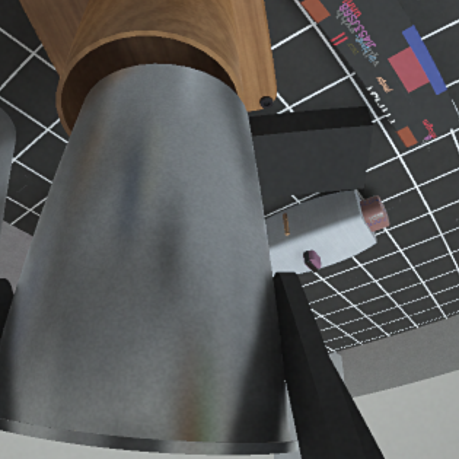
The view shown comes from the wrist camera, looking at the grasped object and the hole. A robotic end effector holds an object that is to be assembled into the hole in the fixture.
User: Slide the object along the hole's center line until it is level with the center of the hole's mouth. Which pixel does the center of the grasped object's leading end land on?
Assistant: [165, 112]

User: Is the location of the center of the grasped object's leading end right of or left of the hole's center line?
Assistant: Right

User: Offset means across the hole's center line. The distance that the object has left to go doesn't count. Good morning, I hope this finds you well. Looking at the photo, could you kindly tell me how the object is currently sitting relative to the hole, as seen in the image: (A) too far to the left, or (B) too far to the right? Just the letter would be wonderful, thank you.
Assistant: B

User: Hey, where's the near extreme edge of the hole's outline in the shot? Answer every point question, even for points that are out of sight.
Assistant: [155, 36]

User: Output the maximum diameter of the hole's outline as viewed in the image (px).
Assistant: 178

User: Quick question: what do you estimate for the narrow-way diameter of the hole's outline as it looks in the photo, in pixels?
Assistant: 134

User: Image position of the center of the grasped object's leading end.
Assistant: [164, 122]

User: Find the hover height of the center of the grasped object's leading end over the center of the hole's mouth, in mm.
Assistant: 4

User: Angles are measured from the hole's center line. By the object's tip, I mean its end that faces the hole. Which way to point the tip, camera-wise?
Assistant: Away from the camera.

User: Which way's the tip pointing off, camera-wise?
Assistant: Toward the camera.

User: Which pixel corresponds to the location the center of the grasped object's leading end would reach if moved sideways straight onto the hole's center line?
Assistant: [148, 121]

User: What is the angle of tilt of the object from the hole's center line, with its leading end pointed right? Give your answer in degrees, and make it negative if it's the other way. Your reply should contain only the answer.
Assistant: 1.6

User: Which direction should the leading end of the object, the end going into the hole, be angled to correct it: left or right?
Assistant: left

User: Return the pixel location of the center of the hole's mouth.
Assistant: [149, 111]
